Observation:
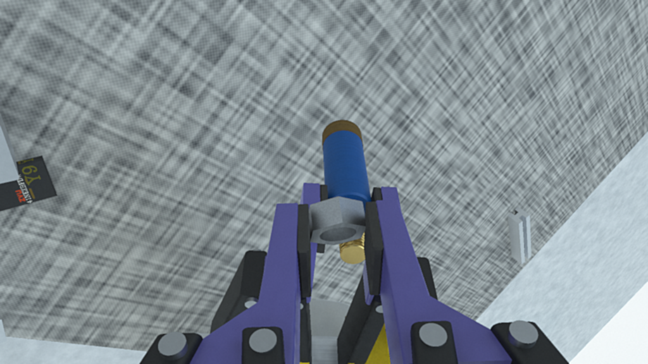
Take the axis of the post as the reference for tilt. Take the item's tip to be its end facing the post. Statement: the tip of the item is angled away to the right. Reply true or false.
false

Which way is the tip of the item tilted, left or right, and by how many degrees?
Left, 4 degrees

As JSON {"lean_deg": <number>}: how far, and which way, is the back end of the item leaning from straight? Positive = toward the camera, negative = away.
{"lean_deg": -25}

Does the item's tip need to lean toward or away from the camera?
It needs to lean away from the camera.

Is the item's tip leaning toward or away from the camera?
It's leaning toward the camera.

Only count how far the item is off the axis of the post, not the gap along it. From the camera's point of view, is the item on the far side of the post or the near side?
The near side

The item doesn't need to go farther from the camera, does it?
Yes, it does.

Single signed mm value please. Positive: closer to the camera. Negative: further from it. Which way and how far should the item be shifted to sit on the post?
-21.9

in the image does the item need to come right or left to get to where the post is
right

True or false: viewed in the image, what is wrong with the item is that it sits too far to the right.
False

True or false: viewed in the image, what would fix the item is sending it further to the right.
True
